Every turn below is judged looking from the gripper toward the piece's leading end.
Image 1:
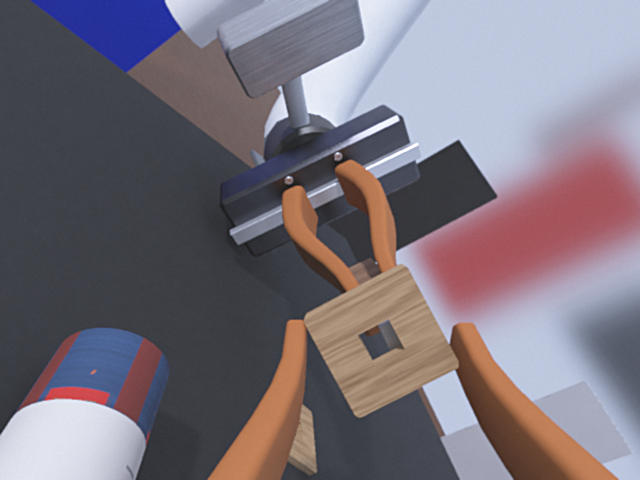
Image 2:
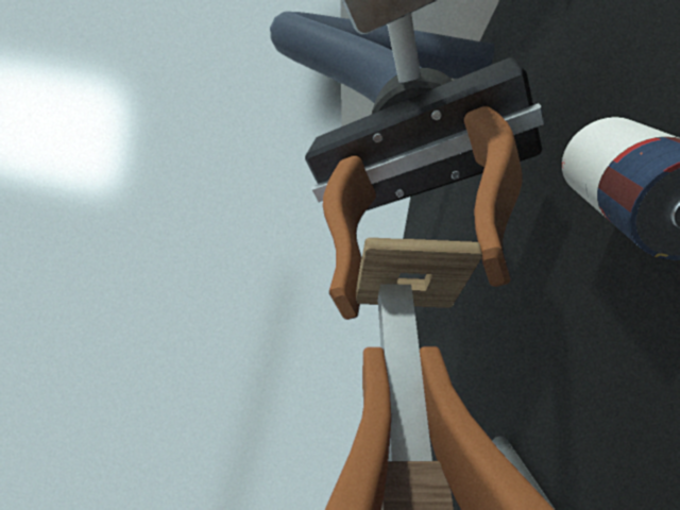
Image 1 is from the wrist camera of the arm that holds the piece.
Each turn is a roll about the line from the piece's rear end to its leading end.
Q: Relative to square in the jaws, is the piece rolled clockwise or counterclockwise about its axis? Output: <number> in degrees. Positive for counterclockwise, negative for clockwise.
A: 29.3
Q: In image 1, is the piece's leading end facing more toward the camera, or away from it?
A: away
